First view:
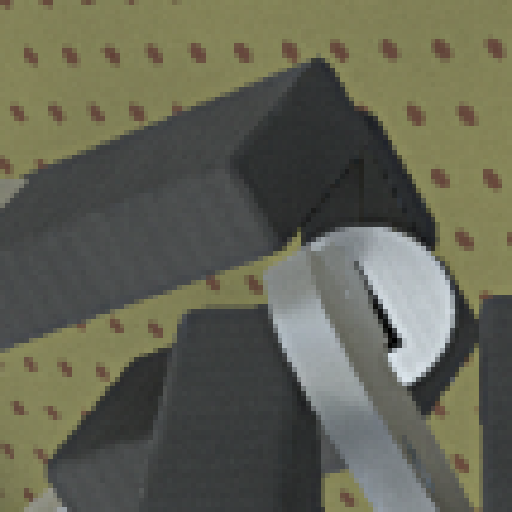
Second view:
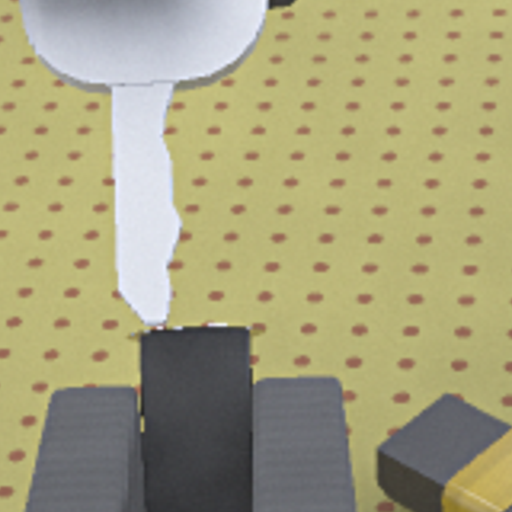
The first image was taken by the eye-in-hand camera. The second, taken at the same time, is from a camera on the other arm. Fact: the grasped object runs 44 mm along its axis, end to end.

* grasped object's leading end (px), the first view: x=343, y=273
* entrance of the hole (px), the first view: x=364, y=311
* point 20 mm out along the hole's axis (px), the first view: x=367, y=420
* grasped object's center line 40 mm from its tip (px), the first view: x=396, y=478
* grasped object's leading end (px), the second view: x=156, y=323
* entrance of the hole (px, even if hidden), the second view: x=195, y=335
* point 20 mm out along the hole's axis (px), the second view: x=187, y=113
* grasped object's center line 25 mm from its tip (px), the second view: x=146, y=54
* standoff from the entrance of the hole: 1.2 mm
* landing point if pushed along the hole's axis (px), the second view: x=156, y=337
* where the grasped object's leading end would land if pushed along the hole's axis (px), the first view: x=343, y=267

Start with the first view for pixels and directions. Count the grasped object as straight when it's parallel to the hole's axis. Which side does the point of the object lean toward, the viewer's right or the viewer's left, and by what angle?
The viewer's left, 4°

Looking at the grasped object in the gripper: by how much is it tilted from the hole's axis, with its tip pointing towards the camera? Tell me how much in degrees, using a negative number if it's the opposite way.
-3

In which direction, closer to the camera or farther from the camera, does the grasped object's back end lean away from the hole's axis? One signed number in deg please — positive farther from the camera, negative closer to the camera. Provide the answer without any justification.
-3

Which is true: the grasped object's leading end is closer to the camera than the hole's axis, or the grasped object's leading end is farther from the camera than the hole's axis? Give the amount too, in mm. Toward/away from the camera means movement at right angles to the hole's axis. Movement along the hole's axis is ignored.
closer, 3.2 mm

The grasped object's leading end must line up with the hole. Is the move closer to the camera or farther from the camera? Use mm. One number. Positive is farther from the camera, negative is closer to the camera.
3.2

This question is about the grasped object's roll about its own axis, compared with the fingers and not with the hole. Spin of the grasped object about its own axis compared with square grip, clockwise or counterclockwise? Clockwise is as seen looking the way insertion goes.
counterclockwise

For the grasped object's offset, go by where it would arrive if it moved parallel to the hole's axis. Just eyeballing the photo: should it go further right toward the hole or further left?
It should go further right.
